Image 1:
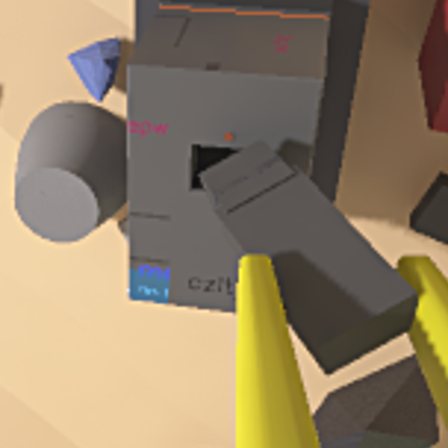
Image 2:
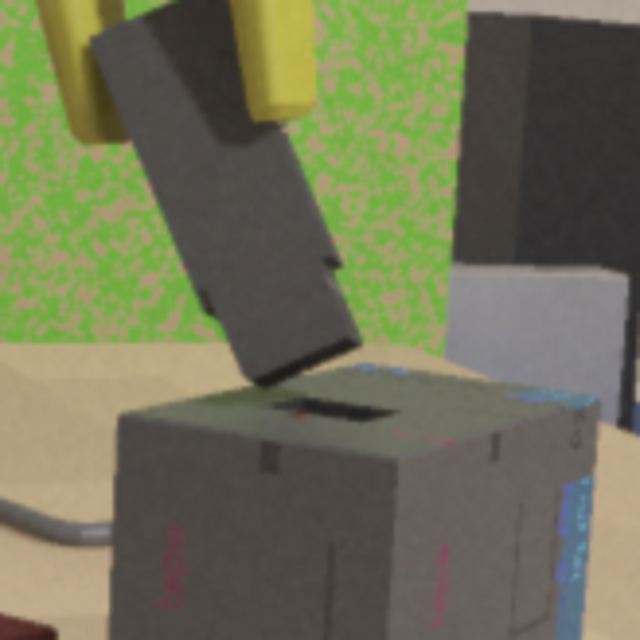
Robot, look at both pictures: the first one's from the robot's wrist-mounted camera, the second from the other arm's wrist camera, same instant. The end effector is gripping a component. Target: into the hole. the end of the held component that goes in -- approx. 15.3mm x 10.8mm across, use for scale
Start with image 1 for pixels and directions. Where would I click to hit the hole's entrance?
(225, 170)

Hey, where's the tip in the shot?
(235, 174)

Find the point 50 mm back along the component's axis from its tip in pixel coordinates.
(363, 327)

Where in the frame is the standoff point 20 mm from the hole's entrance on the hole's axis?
(213, 218)

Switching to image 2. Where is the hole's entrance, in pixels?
(332, 409)

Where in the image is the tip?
(306, 363)

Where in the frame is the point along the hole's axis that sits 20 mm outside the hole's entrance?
(341, 262)

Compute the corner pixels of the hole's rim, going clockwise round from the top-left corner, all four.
(258, 406), (303, 396), (404, 412), (362, 423)

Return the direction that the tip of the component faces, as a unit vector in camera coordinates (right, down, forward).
[0.40, 0.91, -0.12]

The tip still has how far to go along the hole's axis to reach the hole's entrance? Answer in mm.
6.2 mm

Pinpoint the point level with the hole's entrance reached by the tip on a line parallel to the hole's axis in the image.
(303, 409)

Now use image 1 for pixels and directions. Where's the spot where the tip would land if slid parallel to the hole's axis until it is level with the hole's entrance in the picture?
(239, 160)

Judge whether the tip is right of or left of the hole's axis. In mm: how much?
Right, 2.3 mm

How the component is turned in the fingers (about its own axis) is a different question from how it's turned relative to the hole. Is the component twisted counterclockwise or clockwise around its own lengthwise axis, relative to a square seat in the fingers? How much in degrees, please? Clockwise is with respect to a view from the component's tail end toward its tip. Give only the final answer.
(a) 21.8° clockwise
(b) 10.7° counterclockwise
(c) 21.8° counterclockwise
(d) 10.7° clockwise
c

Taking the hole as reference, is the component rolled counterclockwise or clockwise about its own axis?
Counterclockwise

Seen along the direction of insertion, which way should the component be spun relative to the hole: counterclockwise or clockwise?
It should be spun clockwise.

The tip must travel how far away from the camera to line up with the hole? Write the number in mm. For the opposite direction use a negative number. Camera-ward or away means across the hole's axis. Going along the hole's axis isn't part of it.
3.2

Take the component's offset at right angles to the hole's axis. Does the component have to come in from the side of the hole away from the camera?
No

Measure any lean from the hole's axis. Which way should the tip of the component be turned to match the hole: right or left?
Right

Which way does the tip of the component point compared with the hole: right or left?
Left

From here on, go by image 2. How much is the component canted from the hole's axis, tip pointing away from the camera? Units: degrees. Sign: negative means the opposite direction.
-21.4

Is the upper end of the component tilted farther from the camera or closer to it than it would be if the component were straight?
farther
